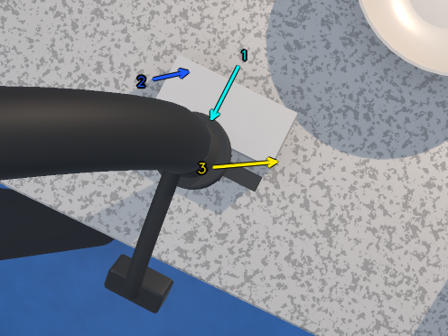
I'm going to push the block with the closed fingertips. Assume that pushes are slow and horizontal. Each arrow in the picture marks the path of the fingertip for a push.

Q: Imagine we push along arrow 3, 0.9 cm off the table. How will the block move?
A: It slides, and turns counterclockwise by about 10° (seen from above).
